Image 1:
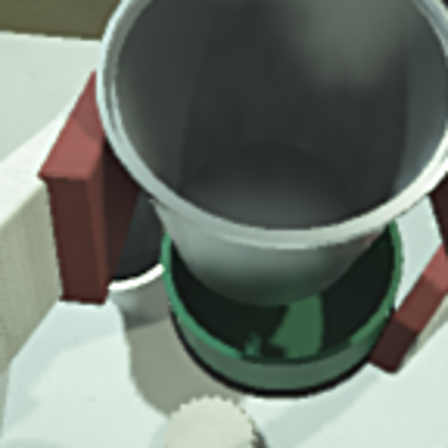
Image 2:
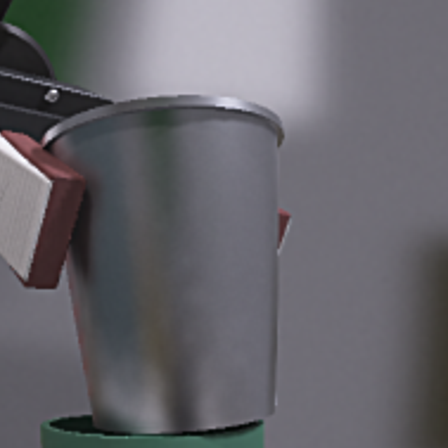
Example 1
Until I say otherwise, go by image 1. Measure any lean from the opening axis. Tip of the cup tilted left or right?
Left
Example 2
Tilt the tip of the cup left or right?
Right
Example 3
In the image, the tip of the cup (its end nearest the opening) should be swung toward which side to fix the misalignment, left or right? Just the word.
right
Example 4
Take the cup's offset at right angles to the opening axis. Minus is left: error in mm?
-2.7 mm
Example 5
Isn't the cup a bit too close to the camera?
No
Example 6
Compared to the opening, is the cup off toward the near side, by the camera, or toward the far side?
Toward the far side, 7.4 mm.
